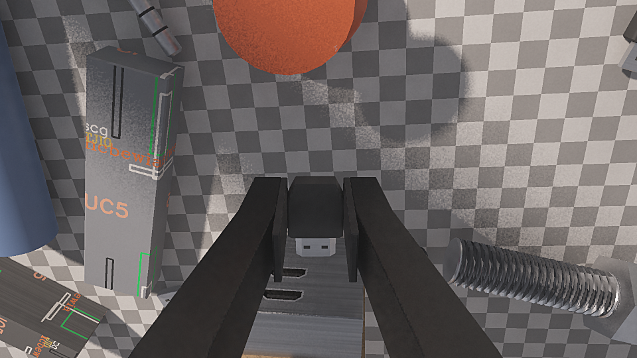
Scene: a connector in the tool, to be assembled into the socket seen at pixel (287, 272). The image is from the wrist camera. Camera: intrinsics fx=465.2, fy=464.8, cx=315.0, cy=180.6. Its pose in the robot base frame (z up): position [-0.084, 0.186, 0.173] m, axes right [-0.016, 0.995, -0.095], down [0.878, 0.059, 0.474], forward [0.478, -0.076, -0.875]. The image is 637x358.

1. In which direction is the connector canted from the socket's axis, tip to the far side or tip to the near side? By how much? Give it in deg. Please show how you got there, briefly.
Tip at (315, 253)
20 mm back along its center line: (315, 205)
If it were straight, that would be at (315, 205)
The difference has a component of 0.0 px to the near side
At about 1.55 px/mm, that's 0.0 / 1.55 = 0.0 mm
Its back end leans asin(0.0 / 20) = 0° that way
So: 0 degrees

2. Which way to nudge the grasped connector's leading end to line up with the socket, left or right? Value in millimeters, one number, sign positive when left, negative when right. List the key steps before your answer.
Tip at (315, 253), socket at (287, 272)
Gap along the axis ≈ 15.8 mm
Pushed straight in, it lands at (316, 287)
Its miss has a component of 28.6 px right
Scale that way ≈ 2.62 px/mm
Offset = 28.6 / 2.62 = 10.9 mm
So: 10.9

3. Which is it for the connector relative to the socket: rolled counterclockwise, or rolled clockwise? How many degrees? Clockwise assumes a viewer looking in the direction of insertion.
counterclockwise, 5 degrees

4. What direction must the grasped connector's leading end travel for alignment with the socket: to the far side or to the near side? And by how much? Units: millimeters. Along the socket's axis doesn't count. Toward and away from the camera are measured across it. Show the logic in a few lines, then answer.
Tip at (315, 253), socket at (287, 272)
Gap along the axis ≈ 15.8 mm
Pushed straight in, it lands at (316, 287)
Its miss has a component of 15.7 px to the near side
Scale that way ≈ 1.73 px/mm
Offset = 15.7 / 1.73 = 9.1 mm
So: far side, 9.1 mm

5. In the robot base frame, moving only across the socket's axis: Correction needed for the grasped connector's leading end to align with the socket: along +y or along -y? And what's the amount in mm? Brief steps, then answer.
Move right ≈ -10.9 mm, along [-0.02, 0.99, -0.14]
Move to the far side ≈ 9.1 mm, along [0.00, -0.14, -0.99]
y: -10.9 × 0.99 + 9.1 × -0.14 = -12.1 mm
So: -y, 12.1 mm

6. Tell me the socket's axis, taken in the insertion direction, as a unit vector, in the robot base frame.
[1.00, 0.02, 0.00]

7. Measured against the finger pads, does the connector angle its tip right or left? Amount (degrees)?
0 degrees

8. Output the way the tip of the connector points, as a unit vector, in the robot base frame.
[1.00, 0.02, 0.00]

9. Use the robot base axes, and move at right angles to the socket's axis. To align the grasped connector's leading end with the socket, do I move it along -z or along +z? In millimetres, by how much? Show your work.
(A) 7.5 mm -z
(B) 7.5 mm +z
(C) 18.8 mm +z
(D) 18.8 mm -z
Move right ≈ -10.9 mm, along [-0.02, 0.99, -0.14]
Move to the far side ≈ 9.1 mm, along [0.00, -0.14, -0.99]
z: -10.9 × -0.14 + 9.1 × -0.99 = -7.5 mm
So: A

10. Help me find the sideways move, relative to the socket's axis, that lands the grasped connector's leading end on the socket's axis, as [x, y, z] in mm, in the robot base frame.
[0.3, -12.1, -7.4]
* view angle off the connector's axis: 53 degrees
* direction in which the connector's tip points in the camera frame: [0.01, 0.88, 0.48]
